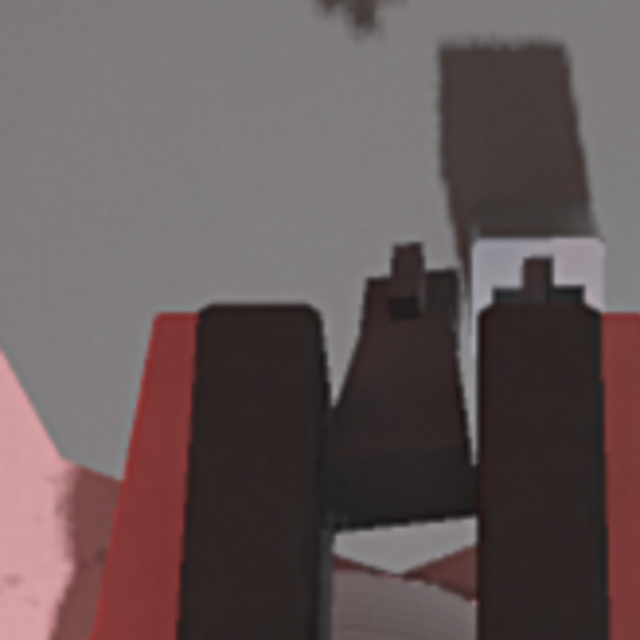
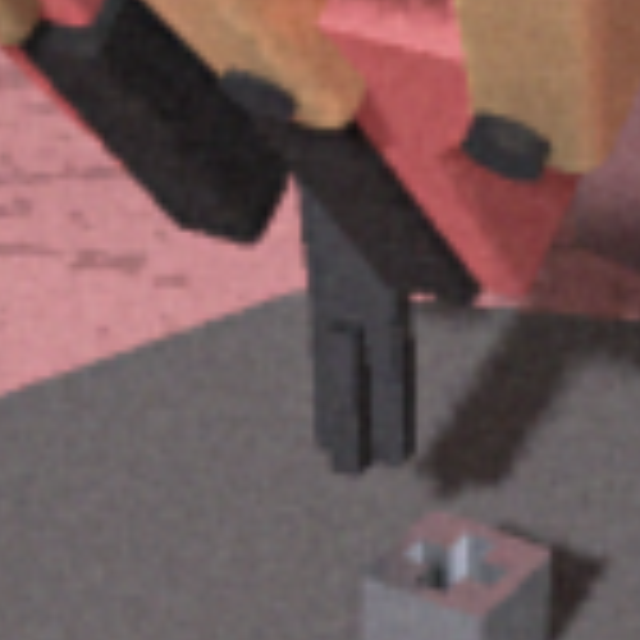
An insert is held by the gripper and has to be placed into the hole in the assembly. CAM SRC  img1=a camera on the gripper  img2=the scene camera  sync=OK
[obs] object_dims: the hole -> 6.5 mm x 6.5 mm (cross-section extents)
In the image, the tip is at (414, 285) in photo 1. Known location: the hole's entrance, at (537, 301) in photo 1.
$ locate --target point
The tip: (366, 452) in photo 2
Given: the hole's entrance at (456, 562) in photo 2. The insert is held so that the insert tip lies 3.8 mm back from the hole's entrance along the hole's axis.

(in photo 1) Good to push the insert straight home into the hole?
No. Tilt the insert's rear end 3° right, pivoting on its tip. Turn it 7° clockwise, as seen from its rear end. Shift the insert 8.2 mm right and 3.6 mm to the far side. Then slide it straight in.

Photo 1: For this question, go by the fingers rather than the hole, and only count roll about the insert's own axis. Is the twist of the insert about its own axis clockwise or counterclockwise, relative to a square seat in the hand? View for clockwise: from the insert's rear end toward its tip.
Counterclockwise
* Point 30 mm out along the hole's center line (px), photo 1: (572, 487)
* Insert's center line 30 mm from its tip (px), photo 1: (398, 476)
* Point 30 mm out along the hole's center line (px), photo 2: (469, 133)
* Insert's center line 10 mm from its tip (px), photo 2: (361, 314)
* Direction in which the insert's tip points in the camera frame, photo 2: [0.07, 0.78, 0.62]
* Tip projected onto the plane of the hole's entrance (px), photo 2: (365, 502)
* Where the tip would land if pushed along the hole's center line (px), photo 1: (413, 266)

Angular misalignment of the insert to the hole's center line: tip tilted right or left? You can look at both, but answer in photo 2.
Right

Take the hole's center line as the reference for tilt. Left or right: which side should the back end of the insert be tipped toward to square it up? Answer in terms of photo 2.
Right
